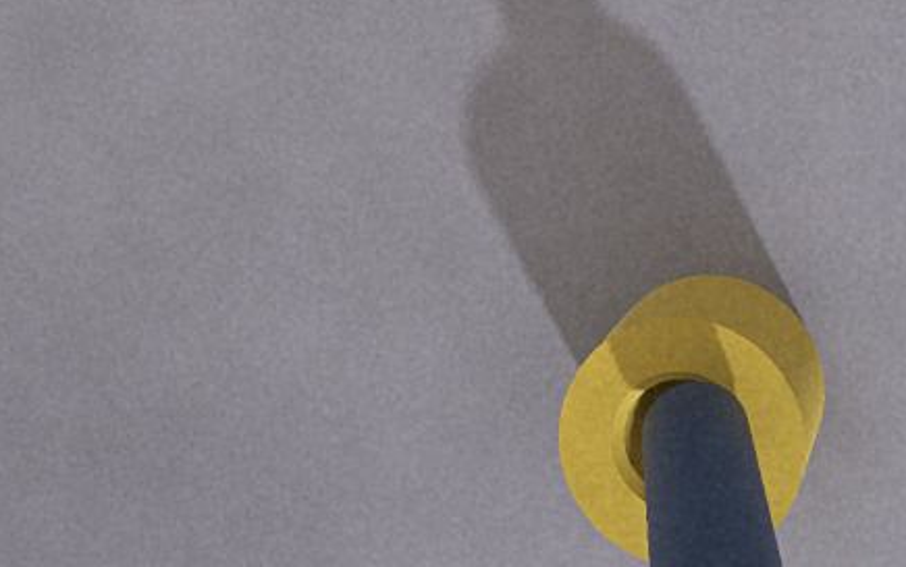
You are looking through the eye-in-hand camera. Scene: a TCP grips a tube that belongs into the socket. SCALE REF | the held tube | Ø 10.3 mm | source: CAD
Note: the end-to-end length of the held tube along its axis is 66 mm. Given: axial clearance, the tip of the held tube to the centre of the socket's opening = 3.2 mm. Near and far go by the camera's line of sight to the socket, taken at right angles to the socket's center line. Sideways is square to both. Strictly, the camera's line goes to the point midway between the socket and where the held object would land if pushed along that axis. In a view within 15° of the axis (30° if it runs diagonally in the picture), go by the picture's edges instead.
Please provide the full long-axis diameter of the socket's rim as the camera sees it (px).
123 px
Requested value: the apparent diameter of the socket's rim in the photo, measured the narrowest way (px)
116 px
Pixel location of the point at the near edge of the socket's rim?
(709, 391)
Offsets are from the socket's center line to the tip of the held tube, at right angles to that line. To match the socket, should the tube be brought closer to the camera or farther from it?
Farther
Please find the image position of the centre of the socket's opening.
(680, 442)
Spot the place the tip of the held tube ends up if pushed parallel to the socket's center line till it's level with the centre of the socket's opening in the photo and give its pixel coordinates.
(702, 421)
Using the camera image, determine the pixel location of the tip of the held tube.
(695, 433)
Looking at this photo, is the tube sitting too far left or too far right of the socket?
It's sitting too far right.
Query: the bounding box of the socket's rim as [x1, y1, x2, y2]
[621, 382, 740, 503]
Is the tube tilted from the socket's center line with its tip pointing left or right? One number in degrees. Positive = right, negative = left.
-15
